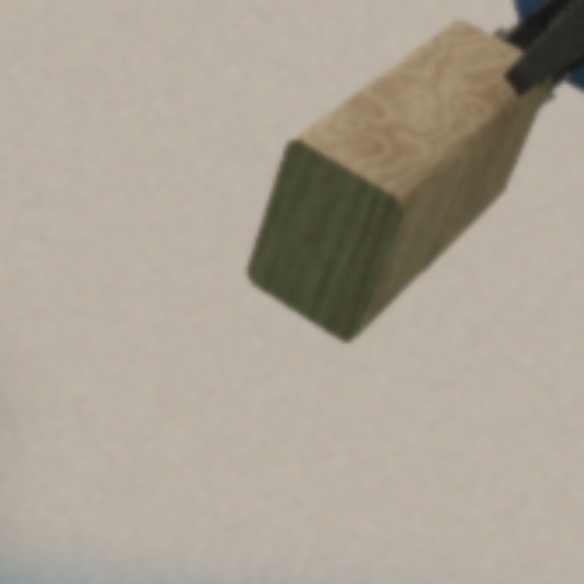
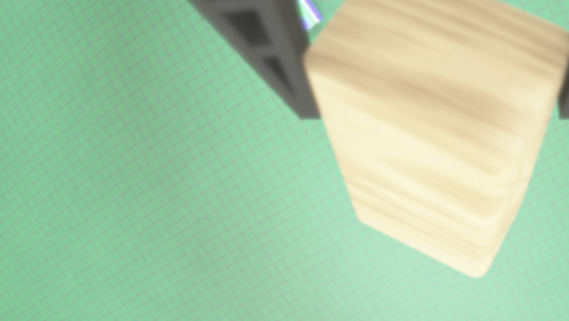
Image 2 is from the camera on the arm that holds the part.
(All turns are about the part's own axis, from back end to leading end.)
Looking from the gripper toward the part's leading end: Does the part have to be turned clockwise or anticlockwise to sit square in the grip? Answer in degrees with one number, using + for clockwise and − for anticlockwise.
-27
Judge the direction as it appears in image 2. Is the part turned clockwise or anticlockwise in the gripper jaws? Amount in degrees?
Clockwise, 27 degrees
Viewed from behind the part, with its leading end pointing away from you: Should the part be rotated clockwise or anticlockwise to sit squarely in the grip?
Anticlockwise
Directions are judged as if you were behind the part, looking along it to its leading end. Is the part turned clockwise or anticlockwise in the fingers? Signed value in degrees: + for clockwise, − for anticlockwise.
27
